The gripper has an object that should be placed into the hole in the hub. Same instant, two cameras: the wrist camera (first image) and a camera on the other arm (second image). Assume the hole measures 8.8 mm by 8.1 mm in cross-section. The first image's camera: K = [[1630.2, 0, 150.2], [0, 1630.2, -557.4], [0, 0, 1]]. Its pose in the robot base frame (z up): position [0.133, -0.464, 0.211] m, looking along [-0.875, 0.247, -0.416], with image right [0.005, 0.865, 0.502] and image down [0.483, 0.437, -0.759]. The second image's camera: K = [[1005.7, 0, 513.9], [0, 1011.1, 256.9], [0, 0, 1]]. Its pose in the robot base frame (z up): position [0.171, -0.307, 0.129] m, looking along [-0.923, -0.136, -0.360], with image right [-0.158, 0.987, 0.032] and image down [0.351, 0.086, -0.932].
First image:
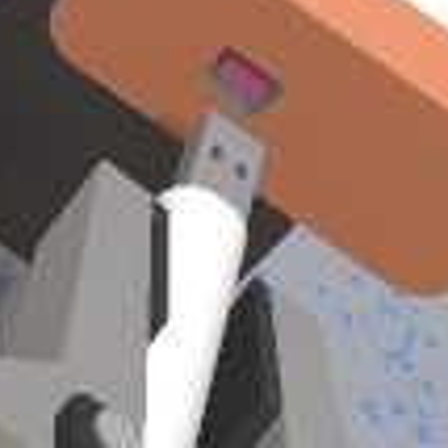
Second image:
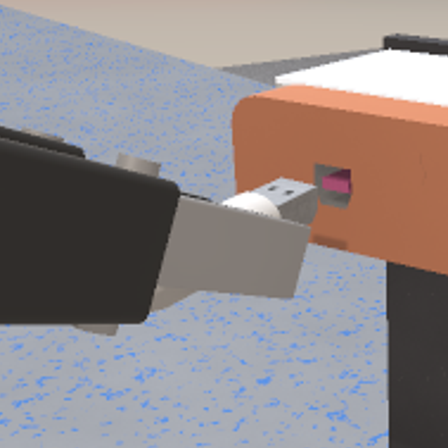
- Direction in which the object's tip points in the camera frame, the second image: [0.43, -0.35, 0.84]
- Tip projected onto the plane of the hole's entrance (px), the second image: (332, 186)
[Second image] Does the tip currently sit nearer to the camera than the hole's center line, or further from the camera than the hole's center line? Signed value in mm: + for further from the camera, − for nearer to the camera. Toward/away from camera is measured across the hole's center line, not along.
0.0
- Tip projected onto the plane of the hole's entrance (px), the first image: (239, 85)
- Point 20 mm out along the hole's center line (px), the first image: (202, 205)
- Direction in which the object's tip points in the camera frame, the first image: [0.25, -0.37, 0.89]
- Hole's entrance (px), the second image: (332, 186)
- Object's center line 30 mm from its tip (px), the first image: (159, 360)
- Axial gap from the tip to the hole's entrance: 9.8 mm
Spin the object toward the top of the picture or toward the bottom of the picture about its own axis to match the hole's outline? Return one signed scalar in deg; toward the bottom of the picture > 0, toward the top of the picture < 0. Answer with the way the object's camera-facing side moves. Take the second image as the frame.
-3
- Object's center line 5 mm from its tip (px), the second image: (283, 208)
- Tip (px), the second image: (300, 200)
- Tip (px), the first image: (221, 141)
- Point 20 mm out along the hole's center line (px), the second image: (264, 215)
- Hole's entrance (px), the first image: (239, 85)
